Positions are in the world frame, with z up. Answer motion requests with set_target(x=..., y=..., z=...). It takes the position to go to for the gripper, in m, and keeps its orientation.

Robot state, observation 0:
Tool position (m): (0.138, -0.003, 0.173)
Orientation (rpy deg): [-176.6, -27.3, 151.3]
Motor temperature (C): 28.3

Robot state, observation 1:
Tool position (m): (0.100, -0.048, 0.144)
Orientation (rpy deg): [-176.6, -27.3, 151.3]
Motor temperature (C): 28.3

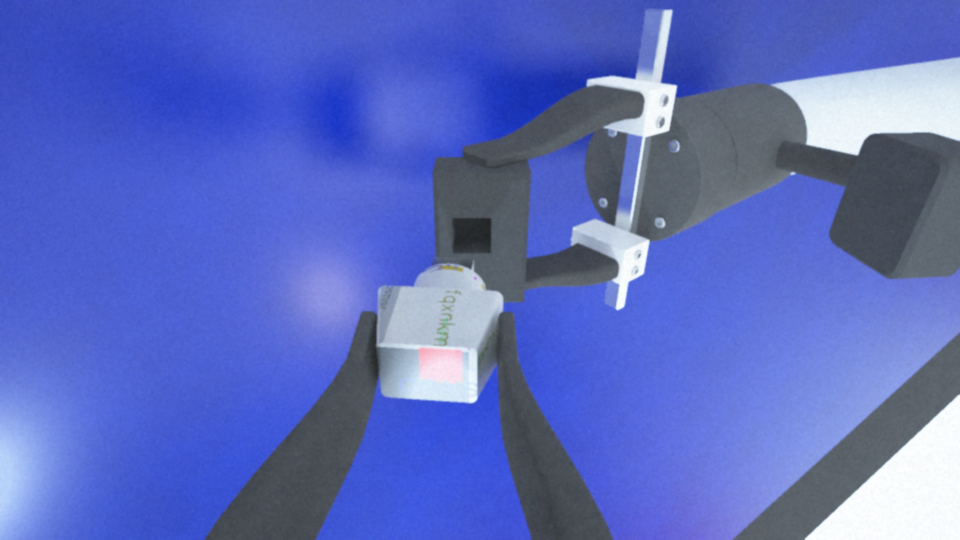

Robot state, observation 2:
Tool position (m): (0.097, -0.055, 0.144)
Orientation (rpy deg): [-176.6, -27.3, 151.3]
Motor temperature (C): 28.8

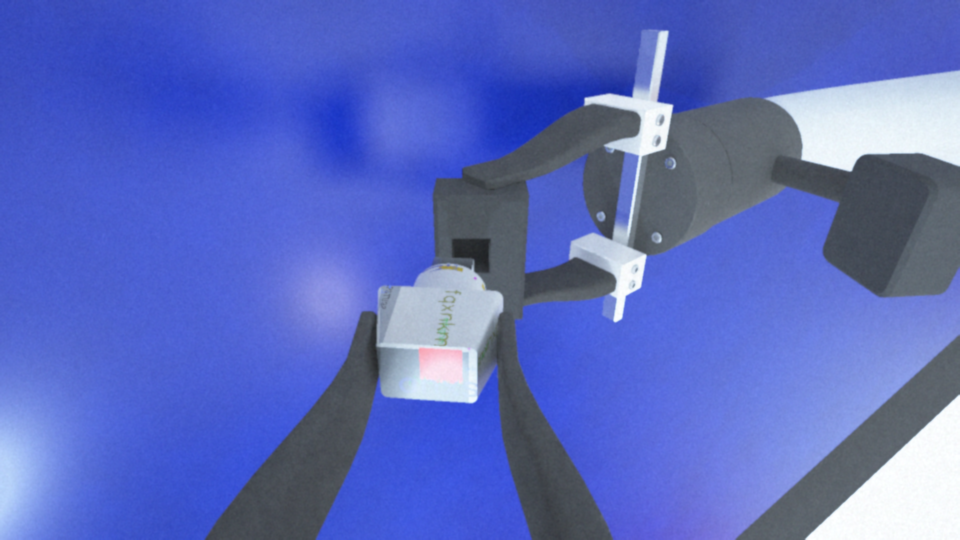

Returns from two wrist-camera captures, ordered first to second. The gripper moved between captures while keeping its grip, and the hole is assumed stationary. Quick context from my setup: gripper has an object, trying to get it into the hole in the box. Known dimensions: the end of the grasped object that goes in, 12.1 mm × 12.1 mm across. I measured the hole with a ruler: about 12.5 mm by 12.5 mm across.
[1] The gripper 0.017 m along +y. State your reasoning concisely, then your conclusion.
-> Now at (0.097, -0.055, 0.144)
Move by (0.000, 0.017, 0.000)
x: 0.097 + 0.000 = 0.097
y: -0.055 + 0.017 = -0.038
z: 0.144 + 0.000 = 0.144
So: set_target(x=0.097, y=-0.038, z=0.144)

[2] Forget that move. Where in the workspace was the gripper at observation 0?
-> (0.138, -0.003, 0.173)

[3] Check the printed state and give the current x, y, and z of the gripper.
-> (0.097, -0.055, 0.144)
